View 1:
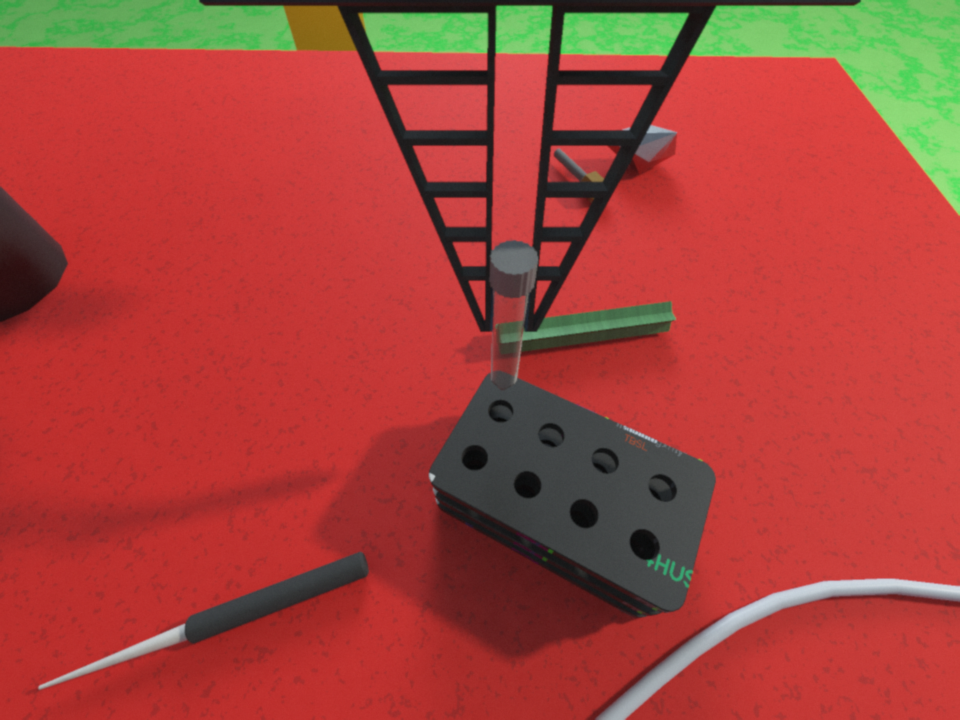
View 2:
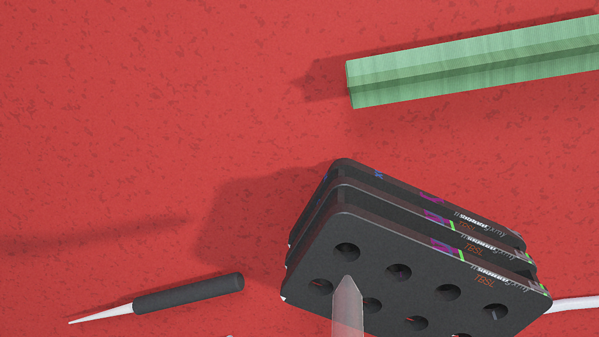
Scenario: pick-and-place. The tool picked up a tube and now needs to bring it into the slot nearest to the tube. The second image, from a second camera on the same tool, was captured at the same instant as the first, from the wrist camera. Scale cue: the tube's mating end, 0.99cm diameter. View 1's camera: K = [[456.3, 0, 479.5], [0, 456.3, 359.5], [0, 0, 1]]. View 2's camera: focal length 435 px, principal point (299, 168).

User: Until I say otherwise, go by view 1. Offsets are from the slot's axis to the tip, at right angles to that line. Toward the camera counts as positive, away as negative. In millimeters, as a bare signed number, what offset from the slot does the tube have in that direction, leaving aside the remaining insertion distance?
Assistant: -2.8
